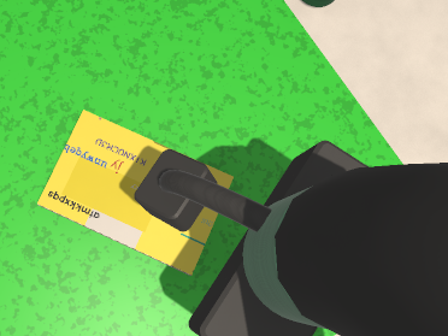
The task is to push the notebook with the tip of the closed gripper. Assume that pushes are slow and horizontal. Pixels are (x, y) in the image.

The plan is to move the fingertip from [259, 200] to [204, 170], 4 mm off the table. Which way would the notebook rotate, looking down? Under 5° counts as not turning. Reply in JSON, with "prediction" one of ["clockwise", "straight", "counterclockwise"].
{"prediction": "counterclockwise"}
